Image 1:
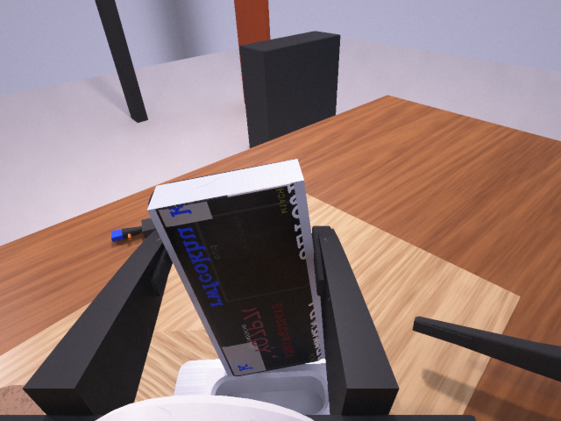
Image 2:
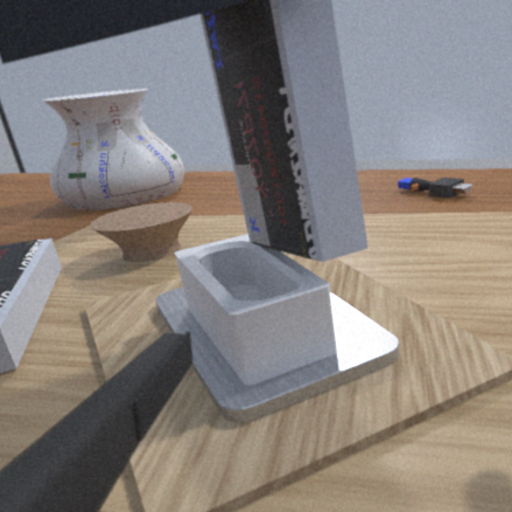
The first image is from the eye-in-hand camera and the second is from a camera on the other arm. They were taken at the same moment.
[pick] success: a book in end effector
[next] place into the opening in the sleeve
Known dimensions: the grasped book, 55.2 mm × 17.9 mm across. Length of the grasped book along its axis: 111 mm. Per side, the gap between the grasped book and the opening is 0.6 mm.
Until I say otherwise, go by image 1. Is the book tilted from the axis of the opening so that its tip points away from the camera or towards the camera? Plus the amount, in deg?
1 degree towards
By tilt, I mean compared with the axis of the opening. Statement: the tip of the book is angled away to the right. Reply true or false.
true
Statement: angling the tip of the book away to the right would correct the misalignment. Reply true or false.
false
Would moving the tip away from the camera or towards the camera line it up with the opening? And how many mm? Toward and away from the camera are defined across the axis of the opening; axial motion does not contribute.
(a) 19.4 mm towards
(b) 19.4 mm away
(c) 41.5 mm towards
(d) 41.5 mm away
a
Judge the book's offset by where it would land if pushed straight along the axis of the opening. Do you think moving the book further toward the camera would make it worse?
No
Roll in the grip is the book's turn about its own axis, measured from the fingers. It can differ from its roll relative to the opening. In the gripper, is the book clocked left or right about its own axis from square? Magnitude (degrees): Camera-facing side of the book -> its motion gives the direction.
6 degrees right
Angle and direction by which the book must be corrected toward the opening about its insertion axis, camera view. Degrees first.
4° clockwise
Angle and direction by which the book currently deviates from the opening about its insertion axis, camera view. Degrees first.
4° counterclockwise
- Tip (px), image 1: [276, 353]
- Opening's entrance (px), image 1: [269, 394]
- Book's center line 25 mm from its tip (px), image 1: [268, 326]
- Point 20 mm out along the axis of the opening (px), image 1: [267, 374]
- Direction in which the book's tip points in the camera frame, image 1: [0.15, 0.80, 0.58]
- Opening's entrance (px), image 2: [243, 266]
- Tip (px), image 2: [302, 244]
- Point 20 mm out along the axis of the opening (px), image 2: [231, 206]
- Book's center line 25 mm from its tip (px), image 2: [288, 168]
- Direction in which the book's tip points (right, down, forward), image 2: [0.14, 0.94, 0.32]
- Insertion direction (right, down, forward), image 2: [0.08, 0.90, 0.42]
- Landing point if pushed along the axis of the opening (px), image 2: [304, 254]
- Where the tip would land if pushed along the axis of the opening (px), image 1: [276, 357]
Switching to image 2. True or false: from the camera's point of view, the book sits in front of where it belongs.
False
